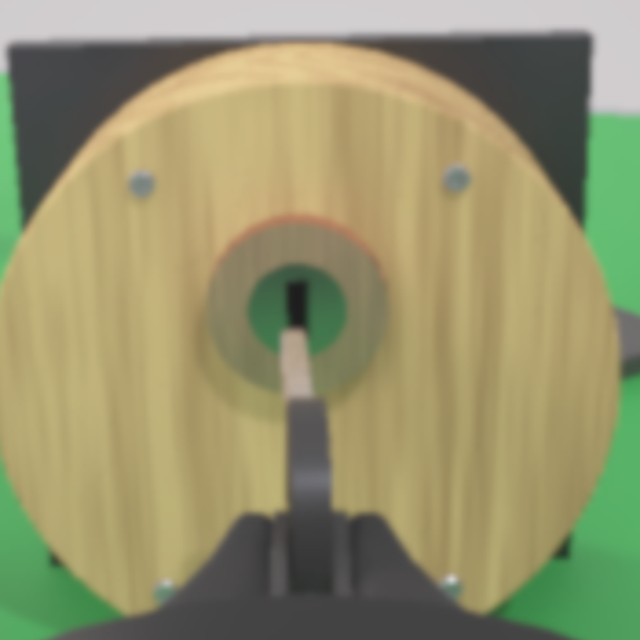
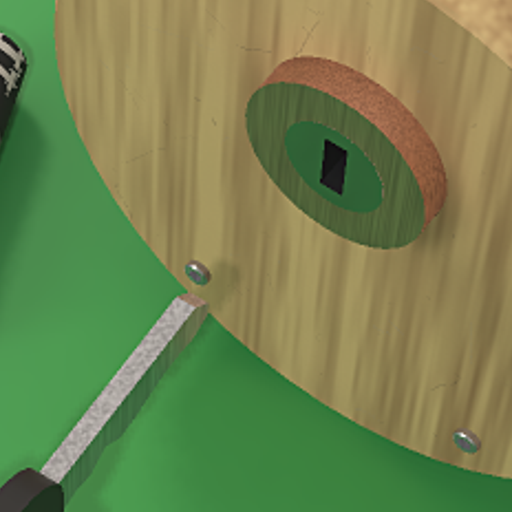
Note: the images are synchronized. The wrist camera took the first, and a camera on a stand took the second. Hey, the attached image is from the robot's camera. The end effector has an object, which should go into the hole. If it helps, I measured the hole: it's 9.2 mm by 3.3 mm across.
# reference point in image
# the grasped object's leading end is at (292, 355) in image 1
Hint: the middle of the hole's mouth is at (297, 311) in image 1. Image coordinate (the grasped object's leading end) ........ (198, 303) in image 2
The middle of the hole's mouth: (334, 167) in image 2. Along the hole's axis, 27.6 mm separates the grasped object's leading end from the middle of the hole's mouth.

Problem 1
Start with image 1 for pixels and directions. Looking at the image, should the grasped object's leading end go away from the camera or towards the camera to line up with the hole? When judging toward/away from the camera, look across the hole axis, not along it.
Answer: Away
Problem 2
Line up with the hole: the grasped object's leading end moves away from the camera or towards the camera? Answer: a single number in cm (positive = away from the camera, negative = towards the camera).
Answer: 0.40
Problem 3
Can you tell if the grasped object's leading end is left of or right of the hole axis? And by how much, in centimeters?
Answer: 0.04 cm left
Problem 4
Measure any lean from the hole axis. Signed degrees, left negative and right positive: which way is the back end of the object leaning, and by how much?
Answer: +3°
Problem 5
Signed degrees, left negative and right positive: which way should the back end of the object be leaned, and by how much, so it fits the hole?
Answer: -3°
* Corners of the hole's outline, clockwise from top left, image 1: (285, 280), (308, 280), (309, 340), (286, 341)
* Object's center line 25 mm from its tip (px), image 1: (301, 441)
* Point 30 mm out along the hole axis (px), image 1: (294, 393)
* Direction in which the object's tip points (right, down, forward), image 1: [-0.05, -0.30, 0.95]
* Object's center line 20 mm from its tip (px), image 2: (102, 427)
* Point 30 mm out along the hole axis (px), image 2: (187, 337)
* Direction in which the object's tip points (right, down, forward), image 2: [0.57, -0.75, 0.33]
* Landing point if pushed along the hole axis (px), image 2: (334, 146)
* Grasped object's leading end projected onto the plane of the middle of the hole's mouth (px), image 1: (295, 284)
